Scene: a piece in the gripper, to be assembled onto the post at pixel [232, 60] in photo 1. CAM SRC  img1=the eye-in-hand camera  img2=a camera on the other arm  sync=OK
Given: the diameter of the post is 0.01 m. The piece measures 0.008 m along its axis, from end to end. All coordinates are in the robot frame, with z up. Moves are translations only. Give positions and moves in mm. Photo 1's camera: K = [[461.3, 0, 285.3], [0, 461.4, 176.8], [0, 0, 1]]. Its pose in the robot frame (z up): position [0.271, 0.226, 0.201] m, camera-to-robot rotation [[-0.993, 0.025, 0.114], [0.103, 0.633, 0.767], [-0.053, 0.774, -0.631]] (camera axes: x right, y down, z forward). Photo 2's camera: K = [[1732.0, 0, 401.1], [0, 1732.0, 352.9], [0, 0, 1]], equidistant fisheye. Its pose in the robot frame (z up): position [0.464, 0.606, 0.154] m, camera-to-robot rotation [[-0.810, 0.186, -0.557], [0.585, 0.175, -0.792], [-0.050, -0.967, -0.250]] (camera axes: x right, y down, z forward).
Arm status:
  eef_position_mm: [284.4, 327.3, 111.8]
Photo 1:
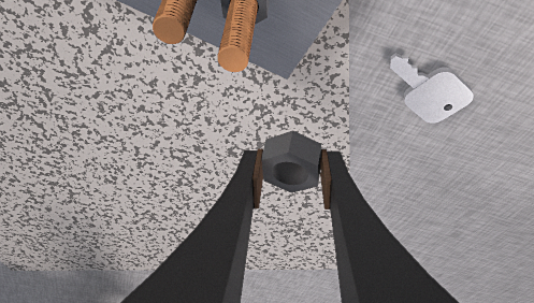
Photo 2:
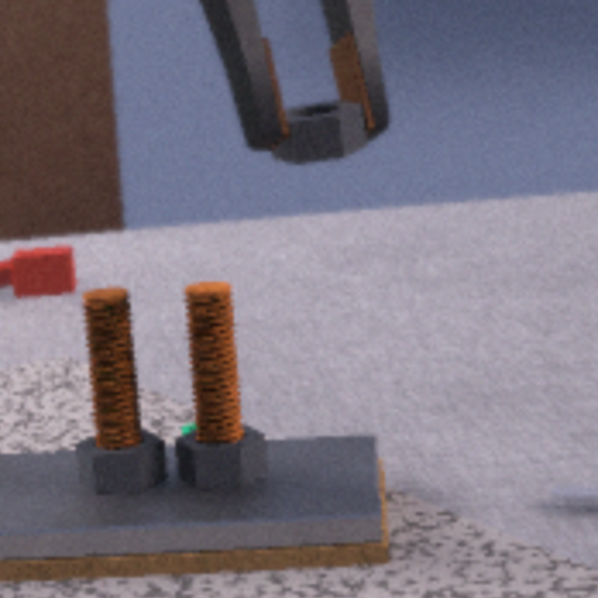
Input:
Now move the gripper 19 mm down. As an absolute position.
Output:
[284.4, 327.3, 92.8]
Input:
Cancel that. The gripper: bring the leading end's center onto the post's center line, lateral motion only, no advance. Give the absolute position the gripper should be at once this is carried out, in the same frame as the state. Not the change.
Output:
[303.3, 312.5, 111.8]
